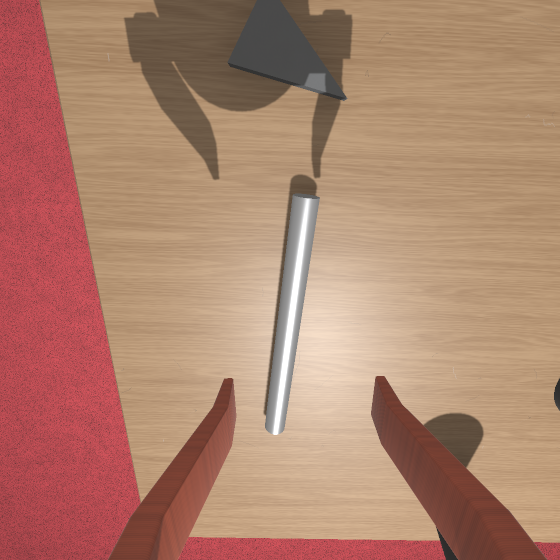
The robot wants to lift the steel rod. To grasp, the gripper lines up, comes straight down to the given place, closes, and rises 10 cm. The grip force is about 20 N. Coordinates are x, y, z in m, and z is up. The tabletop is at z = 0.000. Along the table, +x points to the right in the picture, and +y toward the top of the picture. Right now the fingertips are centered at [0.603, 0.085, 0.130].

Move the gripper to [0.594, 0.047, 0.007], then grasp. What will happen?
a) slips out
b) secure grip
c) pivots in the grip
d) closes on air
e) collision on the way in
b
